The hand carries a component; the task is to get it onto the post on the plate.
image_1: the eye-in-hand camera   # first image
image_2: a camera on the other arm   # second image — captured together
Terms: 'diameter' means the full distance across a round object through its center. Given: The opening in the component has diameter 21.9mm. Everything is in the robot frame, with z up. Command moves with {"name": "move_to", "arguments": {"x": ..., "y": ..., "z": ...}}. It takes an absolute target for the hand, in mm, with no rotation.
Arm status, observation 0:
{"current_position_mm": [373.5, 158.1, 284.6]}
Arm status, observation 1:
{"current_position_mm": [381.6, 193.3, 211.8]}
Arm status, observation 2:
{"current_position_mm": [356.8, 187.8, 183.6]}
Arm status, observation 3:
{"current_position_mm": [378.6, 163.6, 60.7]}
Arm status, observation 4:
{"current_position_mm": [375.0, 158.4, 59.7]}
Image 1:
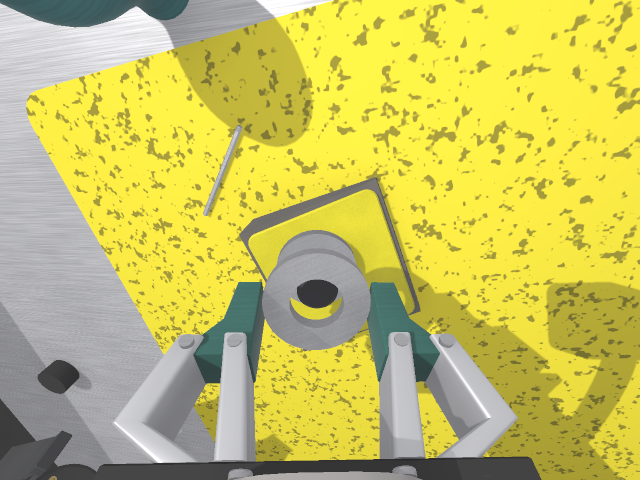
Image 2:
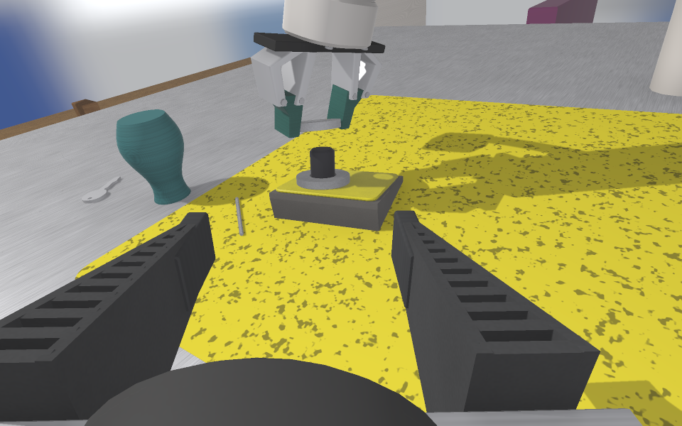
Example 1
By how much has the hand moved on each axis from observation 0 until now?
[1.5, 0.3, -224.9]
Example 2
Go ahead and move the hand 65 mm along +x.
{"name": "move_to", "arguments": {"x": 440.0, "y": 158.4, "z": 59.7}}
